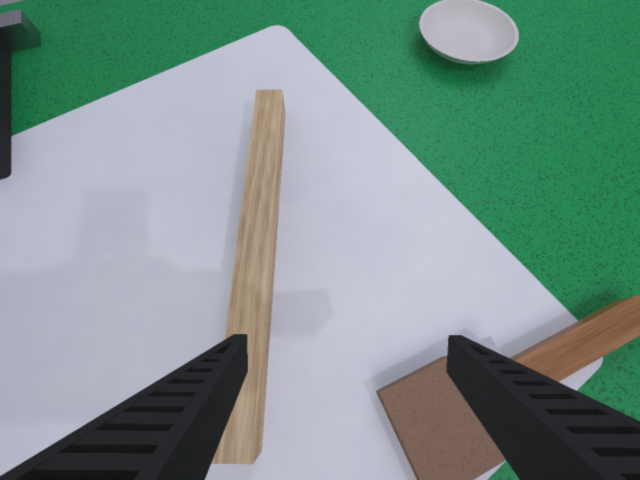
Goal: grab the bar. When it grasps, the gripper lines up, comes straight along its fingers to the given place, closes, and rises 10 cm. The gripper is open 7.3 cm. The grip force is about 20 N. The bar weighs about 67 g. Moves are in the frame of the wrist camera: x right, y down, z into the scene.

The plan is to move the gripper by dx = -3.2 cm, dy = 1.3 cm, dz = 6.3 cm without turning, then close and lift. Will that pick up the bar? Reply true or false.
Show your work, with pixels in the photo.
Open fingertips: (218, 334) and (345, 334)
Their height above the table: 1.1 cm
Way in: clear.
The fingers overlap it by 1.9 cm from their tips.
Width at the pads: 2.2 cm
Once gripped, the pads press on it head-on.
Weight: about 67 g
Center of mass: (258, 237)
The pads can hold that.
Answer: true
